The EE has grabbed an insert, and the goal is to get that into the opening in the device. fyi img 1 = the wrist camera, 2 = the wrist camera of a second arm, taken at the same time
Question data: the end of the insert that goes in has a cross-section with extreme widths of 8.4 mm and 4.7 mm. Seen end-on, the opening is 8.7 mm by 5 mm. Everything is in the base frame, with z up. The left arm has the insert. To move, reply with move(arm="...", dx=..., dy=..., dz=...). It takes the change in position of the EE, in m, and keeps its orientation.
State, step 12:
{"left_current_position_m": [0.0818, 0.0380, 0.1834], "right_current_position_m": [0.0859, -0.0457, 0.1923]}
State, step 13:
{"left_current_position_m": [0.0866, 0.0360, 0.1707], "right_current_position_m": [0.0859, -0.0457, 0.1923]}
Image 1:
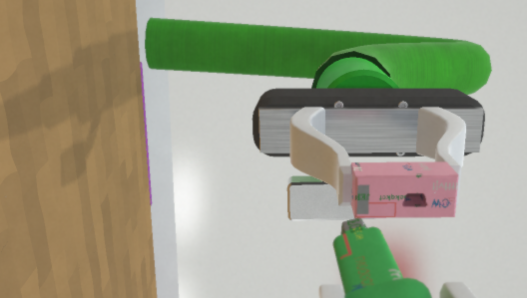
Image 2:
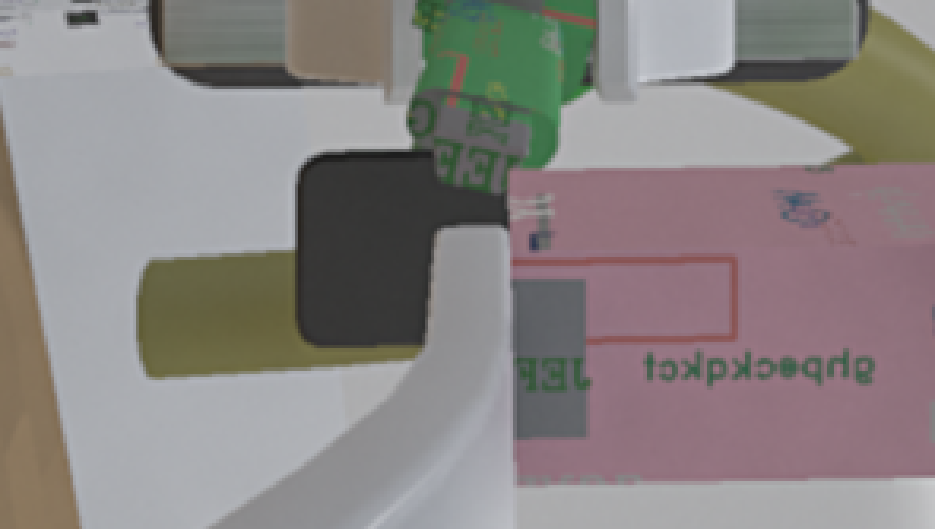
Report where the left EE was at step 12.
[0.0818, 0.0380, 0.1834]
